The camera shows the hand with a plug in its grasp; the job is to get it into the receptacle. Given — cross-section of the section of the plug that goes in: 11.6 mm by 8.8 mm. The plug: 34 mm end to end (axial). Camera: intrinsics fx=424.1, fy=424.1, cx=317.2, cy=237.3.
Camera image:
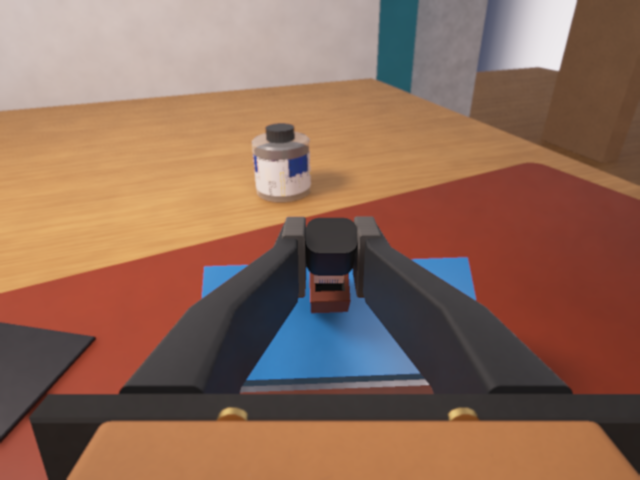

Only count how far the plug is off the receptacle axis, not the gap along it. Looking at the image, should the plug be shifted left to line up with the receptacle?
No
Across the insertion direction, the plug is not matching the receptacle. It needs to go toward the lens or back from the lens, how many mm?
Toward the lens, 1 mm.
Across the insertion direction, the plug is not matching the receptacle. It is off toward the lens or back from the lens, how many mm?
Back from the lens, 1 mm.
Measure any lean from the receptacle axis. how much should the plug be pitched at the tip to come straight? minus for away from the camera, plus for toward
-3°
